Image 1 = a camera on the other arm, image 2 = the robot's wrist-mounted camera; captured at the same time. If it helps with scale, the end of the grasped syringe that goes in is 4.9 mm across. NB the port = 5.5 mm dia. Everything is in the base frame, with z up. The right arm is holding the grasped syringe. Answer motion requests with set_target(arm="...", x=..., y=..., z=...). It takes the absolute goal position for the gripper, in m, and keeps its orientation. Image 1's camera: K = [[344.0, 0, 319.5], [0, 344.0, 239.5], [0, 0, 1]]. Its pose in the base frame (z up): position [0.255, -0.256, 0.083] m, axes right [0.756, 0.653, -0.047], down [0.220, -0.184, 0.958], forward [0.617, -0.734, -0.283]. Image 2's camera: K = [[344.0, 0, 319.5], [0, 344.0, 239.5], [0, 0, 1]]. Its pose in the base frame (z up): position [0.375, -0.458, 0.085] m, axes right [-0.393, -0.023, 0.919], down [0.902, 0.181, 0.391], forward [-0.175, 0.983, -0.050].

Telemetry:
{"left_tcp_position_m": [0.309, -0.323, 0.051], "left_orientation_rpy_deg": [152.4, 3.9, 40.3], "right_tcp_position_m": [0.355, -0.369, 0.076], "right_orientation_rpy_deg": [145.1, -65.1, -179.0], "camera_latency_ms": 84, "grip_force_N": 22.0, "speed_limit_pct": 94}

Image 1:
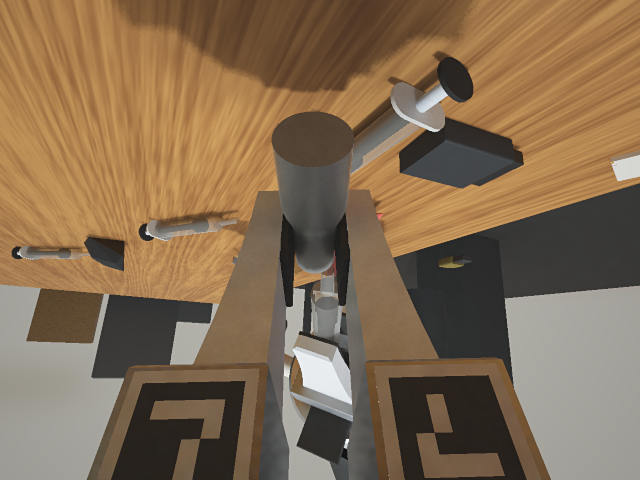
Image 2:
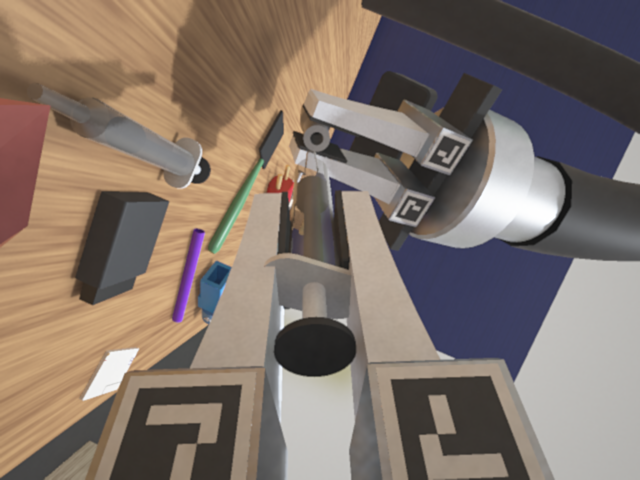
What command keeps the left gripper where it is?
set_target(arm="left", x=0.309, y=-0.323, z=0.051)
